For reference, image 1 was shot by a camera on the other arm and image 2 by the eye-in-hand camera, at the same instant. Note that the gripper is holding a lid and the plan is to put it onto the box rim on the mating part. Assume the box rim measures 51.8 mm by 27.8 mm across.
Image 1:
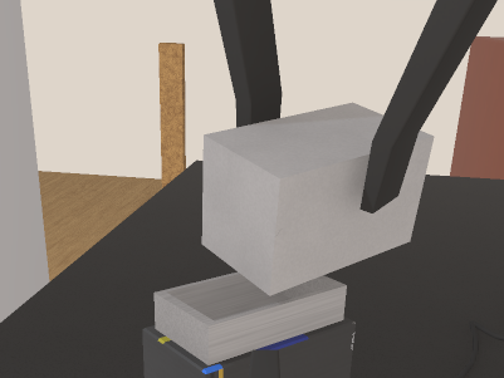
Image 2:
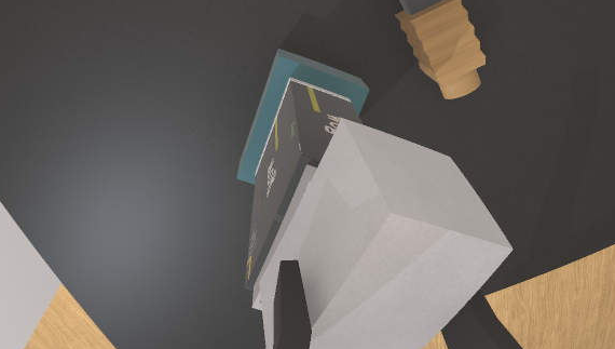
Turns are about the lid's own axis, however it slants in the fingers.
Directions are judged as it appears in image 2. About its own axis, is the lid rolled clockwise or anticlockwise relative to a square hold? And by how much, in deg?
Clockwise, 15.5 degrees

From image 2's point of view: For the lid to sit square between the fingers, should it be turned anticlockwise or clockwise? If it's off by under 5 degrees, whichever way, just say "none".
Anticlockwise
